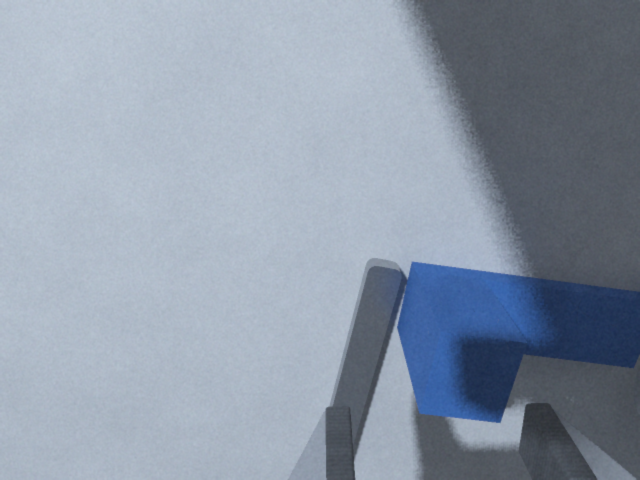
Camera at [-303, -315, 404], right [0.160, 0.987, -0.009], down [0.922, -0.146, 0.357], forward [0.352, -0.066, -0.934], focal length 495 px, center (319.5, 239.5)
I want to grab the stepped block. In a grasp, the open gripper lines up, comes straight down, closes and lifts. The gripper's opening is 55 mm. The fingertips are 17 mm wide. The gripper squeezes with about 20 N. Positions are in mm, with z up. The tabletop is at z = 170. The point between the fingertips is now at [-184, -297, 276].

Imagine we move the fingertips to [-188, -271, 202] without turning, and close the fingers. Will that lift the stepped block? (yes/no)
yes

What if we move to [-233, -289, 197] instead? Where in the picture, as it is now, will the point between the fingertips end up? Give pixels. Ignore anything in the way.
[409, 209]

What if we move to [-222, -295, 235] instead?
[411, 271]

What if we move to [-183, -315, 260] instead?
[376, 406]

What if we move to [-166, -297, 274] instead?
[438, 468]
